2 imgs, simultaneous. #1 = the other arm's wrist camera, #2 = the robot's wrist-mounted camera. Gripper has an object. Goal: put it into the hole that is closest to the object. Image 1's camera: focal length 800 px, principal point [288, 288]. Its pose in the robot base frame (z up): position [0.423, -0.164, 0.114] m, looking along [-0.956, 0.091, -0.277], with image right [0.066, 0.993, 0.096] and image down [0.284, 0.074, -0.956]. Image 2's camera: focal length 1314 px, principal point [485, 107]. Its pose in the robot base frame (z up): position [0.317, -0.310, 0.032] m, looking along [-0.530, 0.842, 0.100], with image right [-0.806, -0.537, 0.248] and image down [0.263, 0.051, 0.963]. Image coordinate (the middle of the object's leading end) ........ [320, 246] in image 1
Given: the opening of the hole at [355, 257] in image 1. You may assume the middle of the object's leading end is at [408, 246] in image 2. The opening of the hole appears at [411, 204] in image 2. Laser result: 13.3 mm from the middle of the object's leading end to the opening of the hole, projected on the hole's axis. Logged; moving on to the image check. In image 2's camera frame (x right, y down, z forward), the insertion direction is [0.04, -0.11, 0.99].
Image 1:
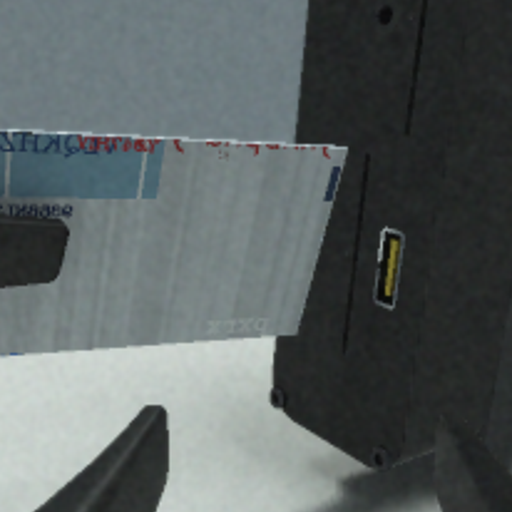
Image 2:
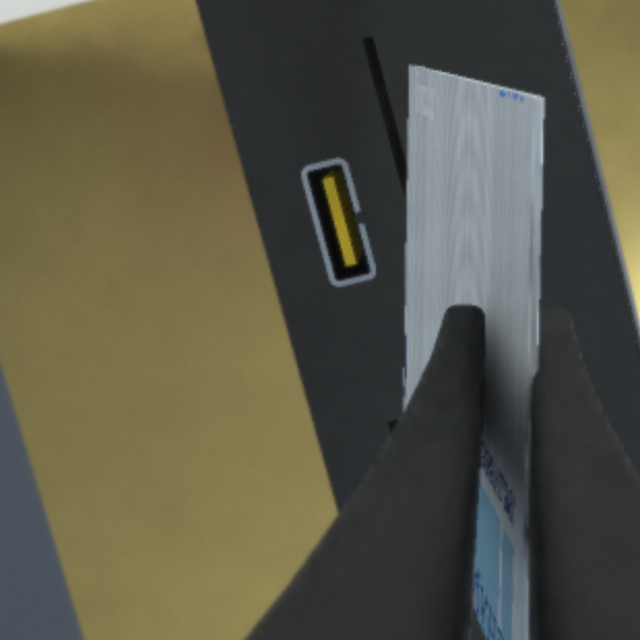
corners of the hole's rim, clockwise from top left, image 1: [365, 155], [370, 156], [345, 352], [341, 350]
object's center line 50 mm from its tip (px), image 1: [126, 249]
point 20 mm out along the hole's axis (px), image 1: [298, 263]
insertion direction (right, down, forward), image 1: [0.76, -0.11, 0.64]
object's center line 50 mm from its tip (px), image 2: [463, 321]
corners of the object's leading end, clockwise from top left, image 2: [408, 74], [414, 74], [409, 415], [403, 416]
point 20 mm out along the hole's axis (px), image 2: [397, 231]
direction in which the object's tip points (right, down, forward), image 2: [-0.18, -0.06, 0.98]
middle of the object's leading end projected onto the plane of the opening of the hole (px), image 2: [417, 228]
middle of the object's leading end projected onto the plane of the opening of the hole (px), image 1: [357, 242]
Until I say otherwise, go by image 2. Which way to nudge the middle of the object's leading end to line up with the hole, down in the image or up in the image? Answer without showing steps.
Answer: up
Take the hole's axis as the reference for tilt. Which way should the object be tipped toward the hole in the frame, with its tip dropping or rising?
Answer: rising
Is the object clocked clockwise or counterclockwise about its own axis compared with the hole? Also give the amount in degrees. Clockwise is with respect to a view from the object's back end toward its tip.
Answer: clockwise, 16°
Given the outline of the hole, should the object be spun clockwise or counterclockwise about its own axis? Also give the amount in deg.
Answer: counterclockwise, 16°
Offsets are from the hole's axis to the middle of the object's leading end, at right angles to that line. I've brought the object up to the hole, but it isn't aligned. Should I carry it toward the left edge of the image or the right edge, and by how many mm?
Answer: The left edge, 0.9 mm
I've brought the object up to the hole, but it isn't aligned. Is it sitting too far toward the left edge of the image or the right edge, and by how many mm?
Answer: The right edge, 0.9 mm
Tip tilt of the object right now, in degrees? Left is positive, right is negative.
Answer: +13°
